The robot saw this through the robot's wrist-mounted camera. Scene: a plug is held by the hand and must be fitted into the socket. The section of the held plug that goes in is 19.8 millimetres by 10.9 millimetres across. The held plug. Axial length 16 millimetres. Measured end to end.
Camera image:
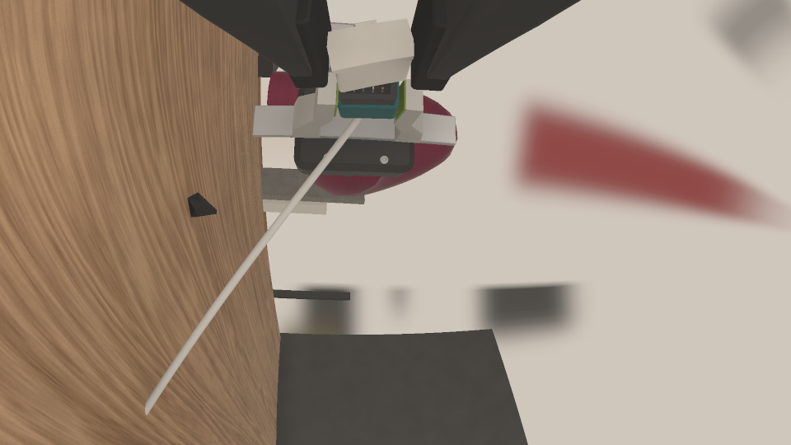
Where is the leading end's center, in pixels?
(369, 70)
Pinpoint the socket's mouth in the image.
(368, 81)
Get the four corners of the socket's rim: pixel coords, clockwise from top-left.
(345, 70), (392, 71), (391, 94), (344, 93)
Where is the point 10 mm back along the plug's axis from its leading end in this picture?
(370, 54)
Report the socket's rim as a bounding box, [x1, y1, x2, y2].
[344, 70, 392, 94]
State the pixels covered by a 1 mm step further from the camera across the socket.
2.1
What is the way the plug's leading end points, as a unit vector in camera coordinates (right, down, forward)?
[-0.06, -0.02, 1.00]
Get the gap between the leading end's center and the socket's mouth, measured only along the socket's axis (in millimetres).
46.1
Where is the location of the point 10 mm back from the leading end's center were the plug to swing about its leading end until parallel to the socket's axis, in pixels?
(370, 54)
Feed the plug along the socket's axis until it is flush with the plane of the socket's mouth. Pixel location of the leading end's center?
(368, 116)
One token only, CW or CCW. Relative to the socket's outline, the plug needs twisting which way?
CW
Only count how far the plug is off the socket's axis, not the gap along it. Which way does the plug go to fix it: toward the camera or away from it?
Away from the camera, 15.8 mm.
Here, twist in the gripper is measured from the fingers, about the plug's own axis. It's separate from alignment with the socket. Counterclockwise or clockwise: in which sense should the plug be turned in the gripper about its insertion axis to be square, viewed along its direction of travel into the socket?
Clockwise
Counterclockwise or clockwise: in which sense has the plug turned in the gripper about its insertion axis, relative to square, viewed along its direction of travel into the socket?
Counterclockwise
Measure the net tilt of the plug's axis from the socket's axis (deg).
0
